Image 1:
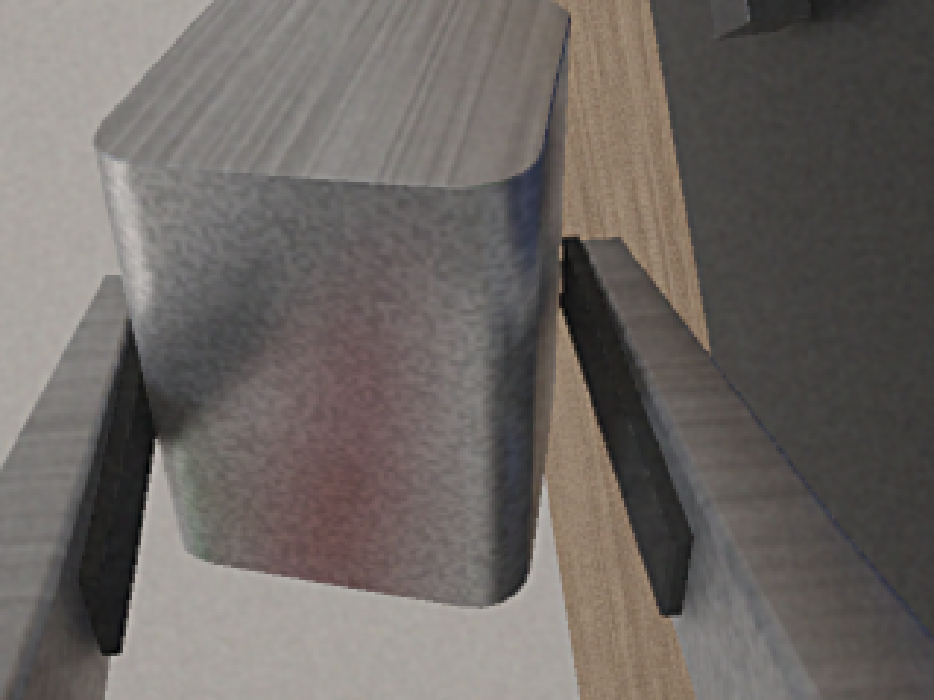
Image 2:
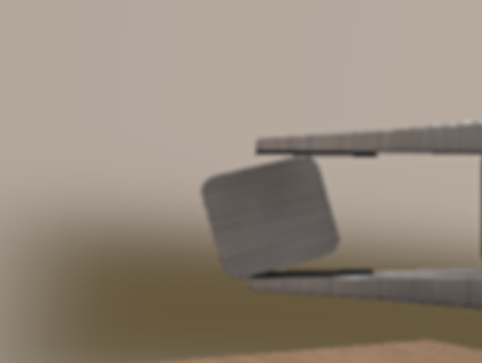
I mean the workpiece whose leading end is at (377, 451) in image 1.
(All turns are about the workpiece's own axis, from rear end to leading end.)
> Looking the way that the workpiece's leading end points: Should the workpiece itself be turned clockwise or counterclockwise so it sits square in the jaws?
Counterclockwise
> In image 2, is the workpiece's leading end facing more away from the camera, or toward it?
Toward
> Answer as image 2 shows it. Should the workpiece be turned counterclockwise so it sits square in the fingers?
No
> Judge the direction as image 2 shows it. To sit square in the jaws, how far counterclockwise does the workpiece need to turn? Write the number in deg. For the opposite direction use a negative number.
-16
